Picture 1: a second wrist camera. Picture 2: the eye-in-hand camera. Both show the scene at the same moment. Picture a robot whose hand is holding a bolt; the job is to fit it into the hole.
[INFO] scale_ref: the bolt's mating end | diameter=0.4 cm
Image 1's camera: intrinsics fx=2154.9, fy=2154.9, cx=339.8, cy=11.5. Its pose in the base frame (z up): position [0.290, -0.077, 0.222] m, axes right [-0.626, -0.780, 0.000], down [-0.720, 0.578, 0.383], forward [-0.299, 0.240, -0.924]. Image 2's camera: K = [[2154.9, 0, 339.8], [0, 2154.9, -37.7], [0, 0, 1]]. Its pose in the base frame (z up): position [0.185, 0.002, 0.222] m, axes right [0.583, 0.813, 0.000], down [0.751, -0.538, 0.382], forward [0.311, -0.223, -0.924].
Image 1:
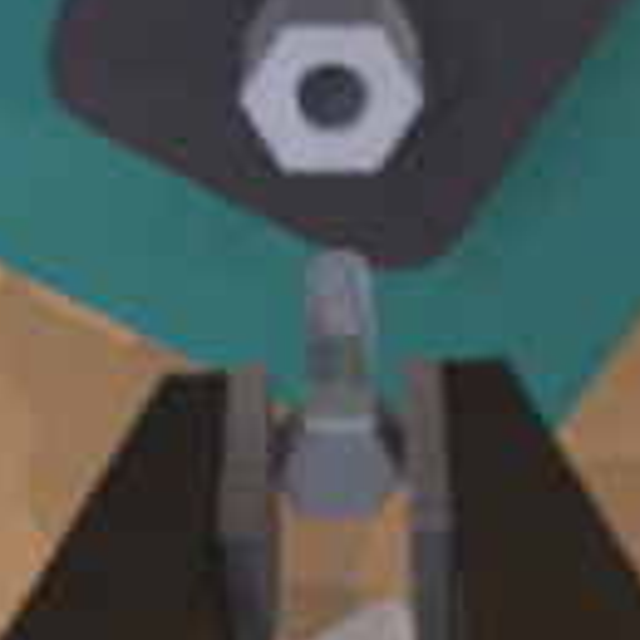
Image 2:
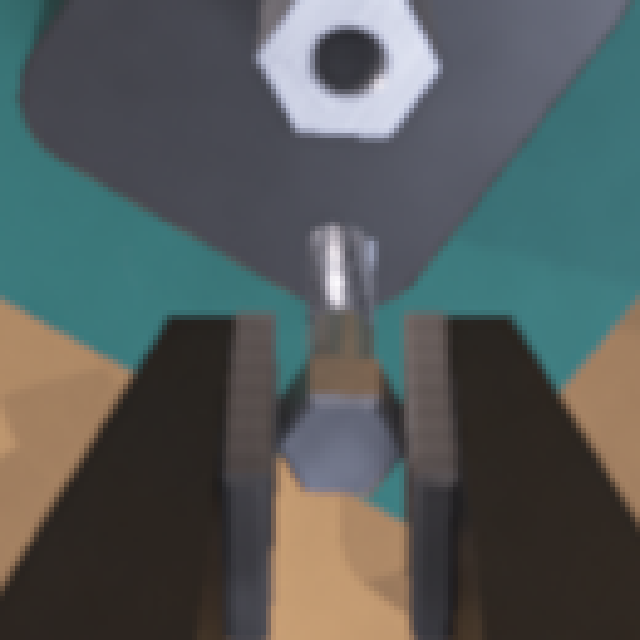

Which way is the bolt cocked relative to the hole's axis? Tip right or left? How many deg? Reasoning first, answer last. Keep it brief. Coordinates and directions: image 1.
Tip at [339, 276]
20 mm back along its center line: [339, 466]
If it were straight, that would be at [339, 466]
The difference has a component of 0.1 px right
At about 19.08 px/mm, that's 0.1 / 19.08 = 0.0 mm
Its rear end leans asin(0.0 / 20) = 0° that way
Answer: 0°

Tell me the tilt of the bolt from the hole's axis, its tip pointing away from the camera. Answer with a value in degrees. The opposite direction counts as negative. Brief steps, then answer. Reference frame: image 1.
If it were straight, the bolt would be seen about 30° from end-on
It's seen about 30° from end-on
Its rear end leans 30 - 30 = 0°
Answer: 0
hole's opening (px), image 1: [331, 99]
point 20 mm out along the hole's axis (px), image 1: [330, 231]
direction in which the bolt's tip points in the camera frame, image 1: [0.00, -0.38, 0.92]
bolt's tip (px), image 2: [340, 250]
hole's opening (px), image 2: [348, 62]
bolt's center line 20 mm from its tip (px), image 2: [340, 441]
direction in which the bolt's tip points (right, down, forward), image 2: [0.00, -0.38, 0.92]
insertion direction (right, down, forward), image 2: [0.00, -0.38, 0.92]
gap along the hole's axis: 26.4 mm
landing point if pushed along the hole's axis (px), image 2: [340, 66]
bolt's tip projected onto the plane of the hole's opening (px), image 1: [339, 95]
